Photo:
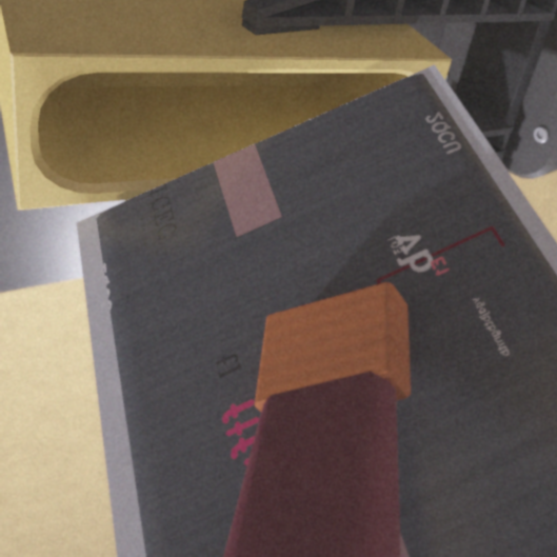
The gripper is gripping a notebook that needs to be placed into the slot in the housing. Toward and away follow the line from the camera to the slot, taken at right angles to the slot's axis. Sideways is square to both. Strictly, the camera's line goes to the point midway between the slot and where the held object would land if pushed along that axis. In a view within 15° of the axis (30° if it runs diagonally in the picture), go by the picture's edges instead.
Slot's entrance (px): [257, 127]
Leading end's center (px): [275, 166]
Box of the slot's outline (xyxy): [38, 75, 423, 186]
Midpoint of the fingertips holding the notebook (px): [379, 360]
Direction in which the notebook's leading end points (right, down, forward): [-0.36, -0.70, 0.62]
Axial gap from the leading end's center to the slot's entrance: 7.5 mm
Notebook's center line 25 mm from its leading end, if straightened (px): [326, 244]
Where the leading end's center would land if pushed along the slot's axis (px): [262, 147]
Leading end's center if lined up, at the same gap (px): [270, 146]
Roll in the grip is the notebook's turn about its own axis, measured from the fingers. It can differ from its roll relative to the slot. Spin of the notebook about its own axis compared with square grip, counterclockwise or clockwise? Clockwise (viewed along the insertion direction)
Clockwise
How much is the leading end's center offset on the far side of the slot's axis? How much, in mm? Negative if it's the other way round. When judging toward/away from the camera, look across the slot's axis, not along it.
4.9
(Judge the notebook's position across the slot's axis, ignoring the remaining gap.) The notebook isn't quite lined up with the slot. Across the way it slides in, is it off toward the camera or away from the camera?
away
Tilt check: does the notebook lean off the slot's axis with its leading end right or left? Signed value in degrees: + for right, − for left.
9
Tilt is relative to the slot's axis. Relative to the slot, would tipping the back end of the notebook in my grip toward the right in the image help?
Yes
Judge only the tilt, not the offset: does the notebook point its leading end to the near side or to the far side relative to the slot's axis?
Near side
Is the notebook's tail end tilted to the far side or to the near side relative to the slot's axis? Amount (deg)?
7 deg to the far side
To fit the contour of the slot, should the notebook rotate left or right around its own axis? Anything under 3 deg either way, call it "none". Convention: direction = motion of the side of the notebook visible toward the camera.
Right
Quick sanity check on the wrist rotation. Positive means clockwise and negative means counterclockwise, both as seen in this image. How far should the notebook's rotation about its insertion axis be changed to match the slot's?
32°
